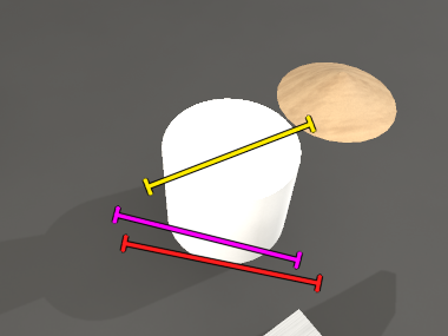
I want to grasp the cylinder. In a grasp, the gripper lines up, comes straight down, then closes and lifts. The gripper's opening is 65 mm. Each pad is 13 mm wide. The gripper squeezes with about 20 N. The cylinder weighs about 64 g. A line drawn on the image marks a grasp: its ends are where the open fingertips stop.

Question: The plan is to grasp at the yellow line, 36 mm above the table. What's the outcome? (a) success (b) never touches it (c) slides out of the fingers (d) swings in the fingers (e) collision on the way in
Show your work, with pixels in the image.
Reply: Open fingertips: [147, 186] and [310, 124]
Way in: clear.
The fingers overlap it by 4 mm from their tips.
Width at the pads: 46 mm
Once gripped, the pads press on it head-on.
Weight: about 64 g
Center of mass: [228, 181], 1 mm horizontally from the middle of where it's gripped
The pads can hold that.
Answer: a
